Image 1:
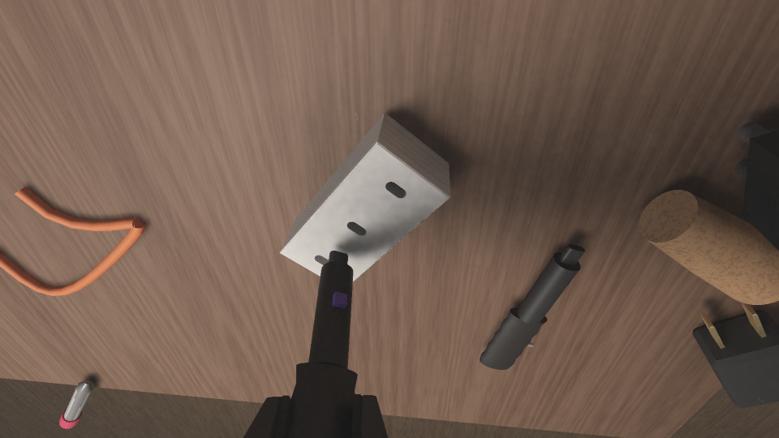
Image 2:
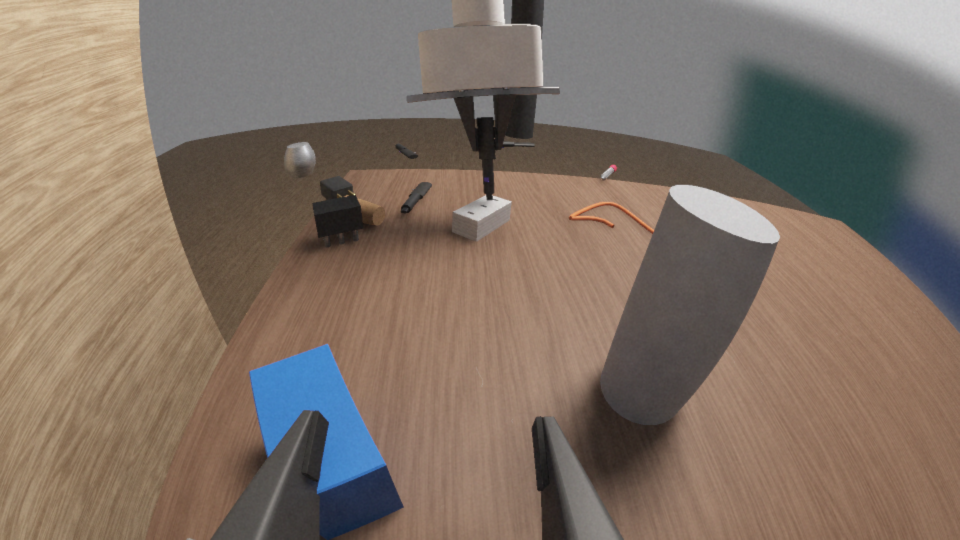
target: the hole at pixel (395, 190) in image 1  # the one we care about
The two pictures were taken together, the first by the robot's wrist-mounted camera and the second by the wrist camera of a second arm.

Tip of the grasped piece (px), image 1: (338, 254)
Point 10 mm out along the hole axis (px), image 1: (392, 212)
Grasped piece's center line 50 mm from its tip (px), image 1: (321, 429)
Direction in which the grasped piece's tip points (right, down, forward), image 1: [-0.02, -0.69, 0.72]
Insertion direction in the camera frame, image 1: [0.09, -0.61, 0.78]
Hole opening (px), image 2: (470, 213)
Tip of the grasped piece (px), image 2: (489, 200)
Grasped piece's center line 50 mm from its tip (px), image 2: (486, 143)
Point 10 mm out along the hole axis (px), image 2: (471, 201)
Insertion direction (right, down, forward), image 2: [-0.06, 0.82, 0.56]
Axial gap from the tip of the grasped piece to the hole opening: 2.0 mm
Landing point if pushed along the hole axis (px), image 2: (489, 202)
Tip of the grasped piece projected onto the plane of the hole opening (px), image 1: (340, 250)

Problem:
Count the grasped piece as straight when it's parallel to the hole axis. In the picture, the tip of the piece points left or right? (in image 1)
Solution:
left

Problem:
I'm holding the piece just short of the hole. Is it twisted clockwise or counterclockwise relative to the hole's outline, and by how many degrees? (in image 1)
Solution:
Counterclockwise, 13.5 degrees.

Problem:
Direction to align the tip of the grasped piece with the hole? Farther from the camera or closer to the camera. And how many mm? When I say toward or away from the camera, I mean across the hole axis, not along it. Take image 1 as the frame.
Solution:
Closer, 26.7 mm

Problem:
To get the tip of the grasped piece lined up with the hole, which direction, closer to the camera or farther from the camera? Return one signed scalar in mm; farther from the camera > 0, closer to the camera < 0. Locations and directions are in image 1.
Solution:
-26.7

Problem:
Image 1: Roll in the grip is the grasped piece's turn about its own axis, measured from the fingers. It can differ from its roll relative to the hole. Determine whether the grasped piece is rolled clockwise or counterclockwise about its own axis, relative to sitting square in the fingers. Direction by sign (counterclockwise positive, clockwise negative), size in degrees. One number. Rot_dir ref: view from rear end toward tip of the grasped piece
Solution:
-24.1

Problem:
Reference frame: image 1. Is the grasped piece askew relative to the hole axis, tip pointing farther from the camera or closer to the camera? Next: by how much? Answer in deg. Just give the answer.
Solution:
Closer, 4.0°

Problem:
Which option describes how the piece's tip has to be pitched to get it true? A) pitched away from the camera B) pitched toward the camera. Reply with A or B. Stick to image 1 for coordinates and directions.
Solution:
A

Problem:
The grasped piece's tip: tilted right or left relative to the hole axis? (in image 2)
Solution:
Right
